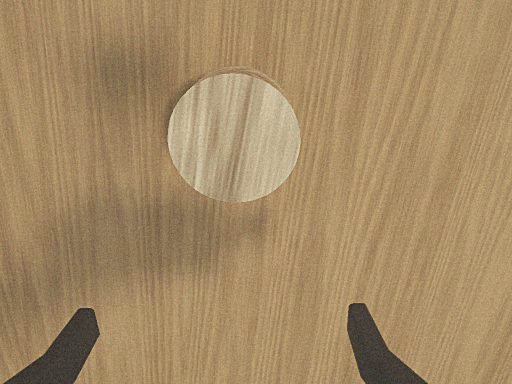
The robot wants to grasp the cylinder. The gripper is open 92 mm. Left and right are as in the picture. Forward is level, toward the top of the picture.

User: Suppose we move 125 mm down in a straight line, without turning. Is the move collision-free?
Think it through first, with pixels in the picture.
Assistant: Path of the gripper's tip: [221, 320] to [238, 188]
Height above the table: 117 mm to -7 mm
After 119 mm, a finger hits the table at [165, 185].
Answer: No.
